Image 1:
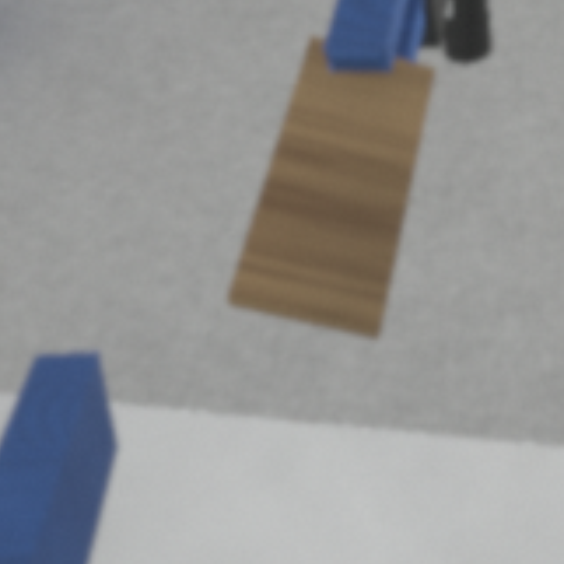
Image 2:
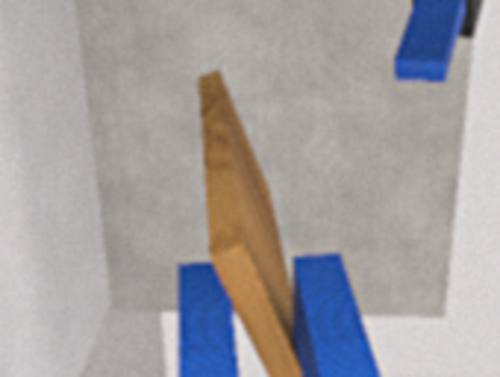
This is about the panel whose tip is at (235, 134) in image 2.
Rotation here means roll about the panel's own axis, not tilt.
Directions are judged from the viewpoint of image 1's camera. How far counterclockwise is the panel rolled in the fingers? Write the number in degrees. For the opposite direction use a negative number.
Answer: -20
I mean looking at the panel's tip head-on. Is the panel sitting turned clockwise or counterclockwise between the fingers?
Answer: Clockwise
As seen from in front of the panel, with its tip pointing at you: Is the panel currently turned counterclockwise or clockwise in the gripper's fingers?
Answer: Clockwise
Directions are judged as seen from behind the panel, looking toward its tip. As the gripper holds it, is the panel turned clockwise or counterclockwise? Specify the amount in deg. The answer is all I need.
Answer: Counterclockwise, 20°
